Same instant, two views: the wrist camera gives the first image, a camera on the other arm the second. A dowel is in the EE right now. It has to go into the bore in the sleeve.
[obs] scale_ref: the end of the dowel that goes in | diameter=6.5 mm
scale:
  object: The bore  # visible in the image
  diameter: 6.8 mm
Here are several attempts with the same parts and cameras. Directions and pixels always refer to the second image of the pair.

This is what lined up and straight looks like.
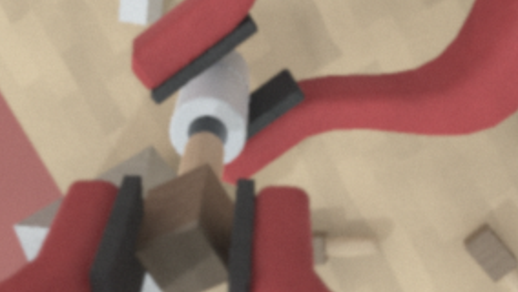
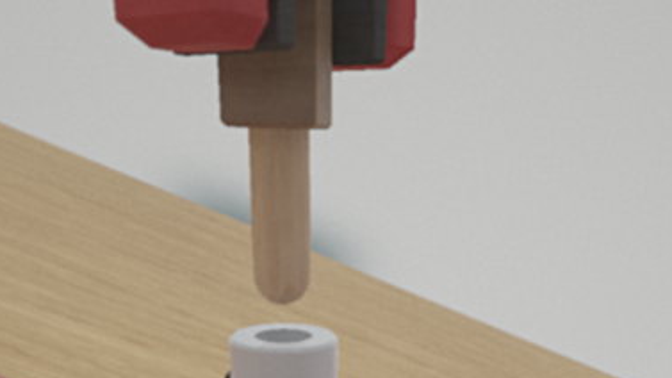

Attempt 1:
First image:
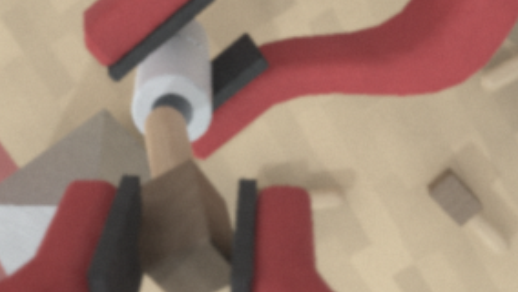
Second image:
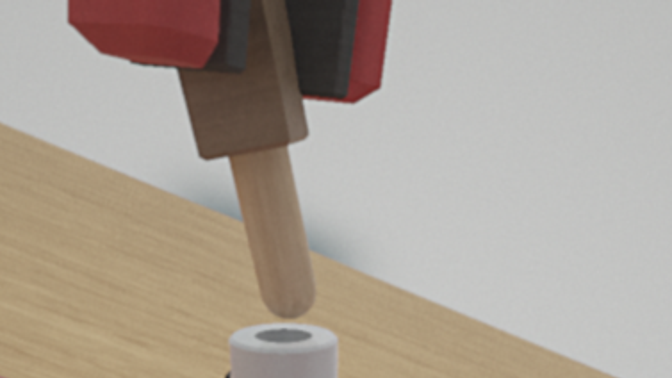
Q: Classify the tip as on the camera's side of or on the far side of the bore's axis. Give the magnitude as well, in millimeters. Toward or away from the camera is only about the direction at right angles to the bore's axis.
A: far side, 1 mm
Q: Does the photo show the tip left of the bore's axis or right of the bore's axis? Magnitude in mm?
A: right, 1 mm

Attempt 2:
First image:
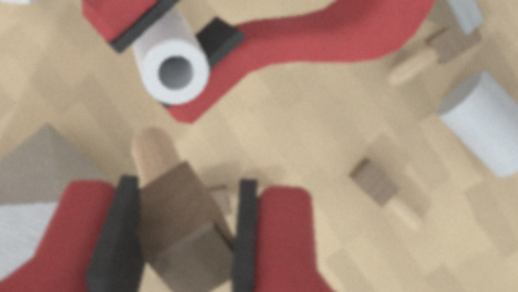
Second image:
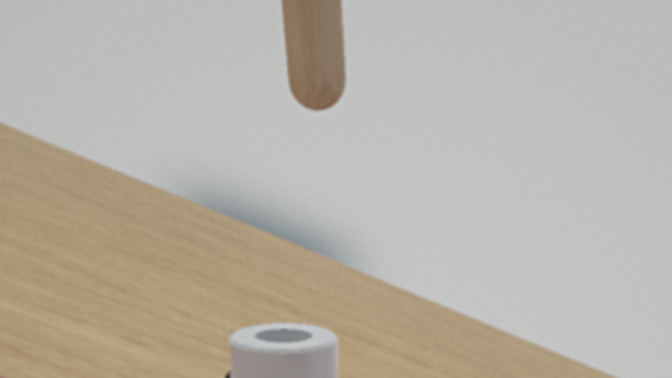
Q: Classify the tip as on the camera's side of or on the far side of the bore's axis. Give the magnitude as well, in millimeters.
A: far side, 7 mm
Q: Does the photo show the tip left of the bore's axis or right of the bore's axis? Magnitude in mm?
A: right, 4 mm

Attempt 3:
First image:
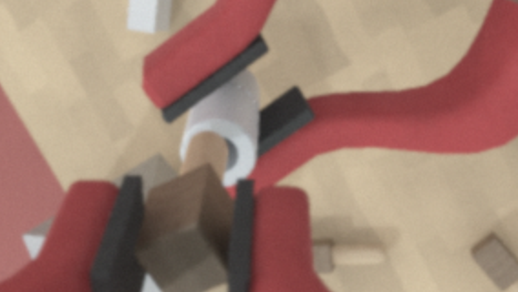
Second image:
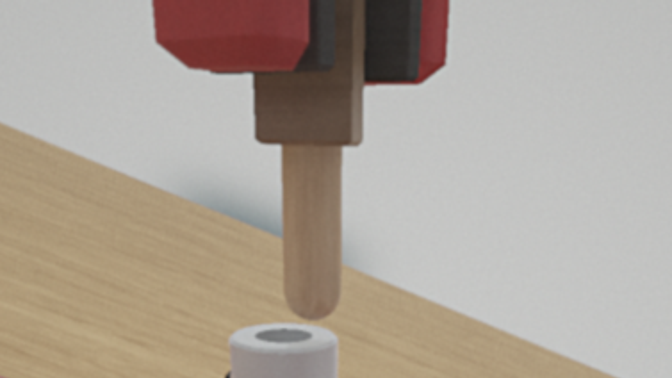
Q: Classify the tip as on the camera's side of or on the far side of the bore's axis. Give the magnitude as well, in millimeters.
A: camera's side, 1 mm
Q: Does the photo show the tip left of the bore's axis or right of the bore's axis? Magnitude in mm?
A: right, 3 mm
